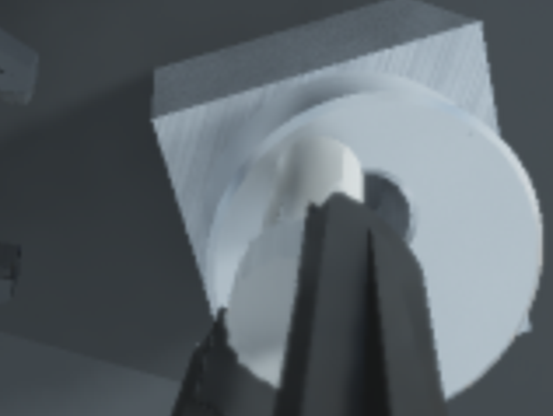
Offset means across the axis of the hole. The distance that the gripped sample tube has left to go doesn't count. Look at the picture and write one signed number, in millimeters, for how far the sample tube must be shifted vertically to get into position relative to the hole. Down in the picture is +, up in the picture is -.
+8.5 mm
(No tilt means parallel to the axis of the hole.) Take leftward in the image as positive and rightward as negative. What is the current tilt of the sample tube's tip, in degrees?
-10°
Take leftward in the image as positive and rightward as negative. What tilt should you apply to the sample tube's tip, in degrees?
10°
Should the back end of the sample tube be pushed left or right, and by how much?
Right, 10°
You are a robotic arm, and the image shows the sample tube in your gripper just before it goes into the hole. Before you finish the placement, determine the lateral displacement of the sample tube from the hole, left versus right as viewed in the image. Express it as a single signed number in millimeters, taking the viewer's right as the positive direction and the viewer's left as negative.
-9.5 mm
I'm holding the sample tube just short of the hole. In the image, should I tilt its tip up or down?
Down
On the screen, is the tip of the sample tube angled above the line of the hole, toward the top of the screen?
Yes
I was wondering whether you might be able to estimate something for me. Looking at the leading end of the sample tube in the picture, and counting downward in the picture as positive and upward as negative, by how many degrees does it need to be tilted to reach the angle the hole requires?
+6°
